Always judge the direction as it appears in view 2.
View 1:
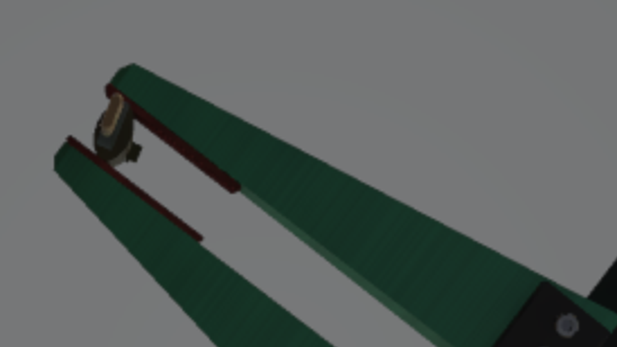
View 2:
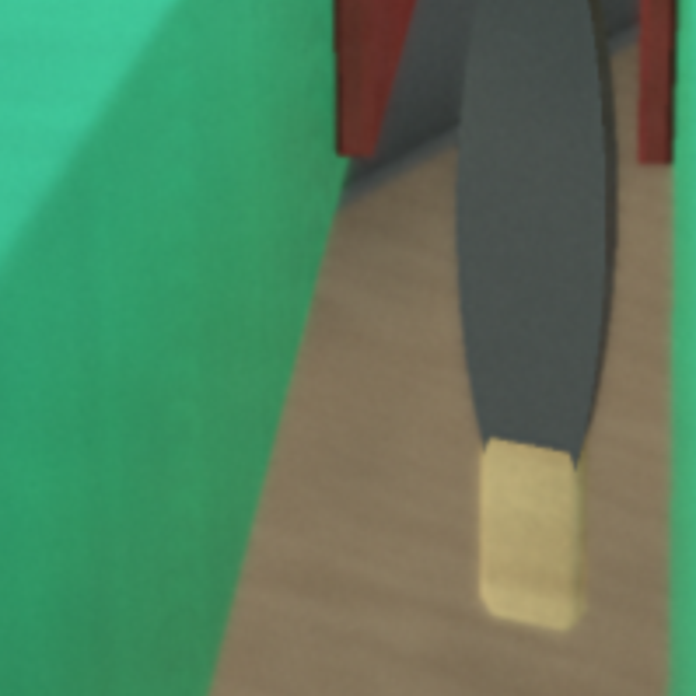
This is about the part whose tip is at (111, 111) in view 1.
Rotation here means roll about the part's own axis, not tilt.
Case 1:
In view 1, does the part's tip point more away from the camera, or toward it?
Toward
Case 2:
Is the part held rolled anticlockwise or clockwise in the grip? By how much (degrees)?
Clockwise, 15°
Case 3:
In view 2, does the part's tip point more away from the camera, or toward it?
Away
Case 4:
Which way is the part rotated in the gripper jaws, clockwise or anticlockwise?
Clockwise
